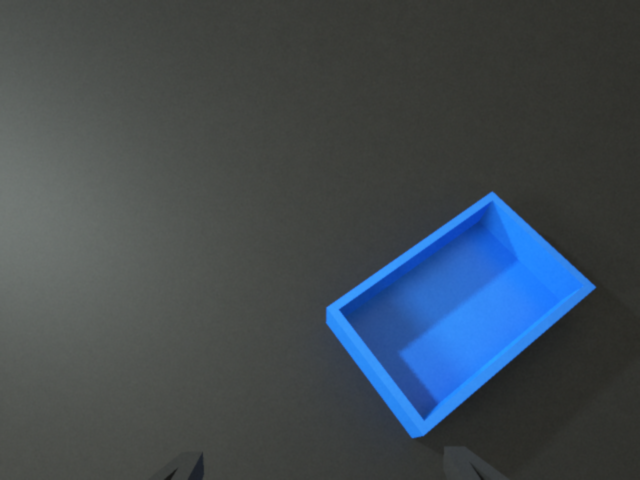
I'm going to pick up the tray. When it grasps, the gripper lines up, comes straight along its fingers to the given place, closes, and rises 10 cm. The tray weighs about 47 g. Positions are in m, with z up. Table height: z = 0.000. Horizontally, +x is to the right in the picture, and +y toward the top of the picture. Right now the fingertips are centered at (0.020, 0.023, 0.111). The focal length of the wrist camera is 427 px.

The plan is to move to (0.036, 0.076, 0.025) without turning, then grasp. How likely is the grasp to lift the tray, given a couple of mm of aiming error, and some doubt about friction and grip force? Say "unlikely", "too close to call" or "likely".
too close to call

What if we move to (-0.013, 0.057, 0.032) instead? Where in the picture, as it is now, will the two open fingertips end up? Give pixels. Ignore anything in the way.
(181, 368) and (306, 366)

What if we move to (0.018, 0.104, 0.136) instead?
(210, 102) and (419, 98)

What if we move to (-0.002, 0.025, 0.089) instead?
(143, 449) and (339, 446)

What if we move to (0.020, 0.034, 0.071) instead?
(239, 419) and (407, 416)

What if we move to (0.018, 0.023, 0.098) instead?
(208, 461) and (421, 457)

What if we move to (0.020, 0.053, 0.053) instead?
(252, 370) and (394, 367)
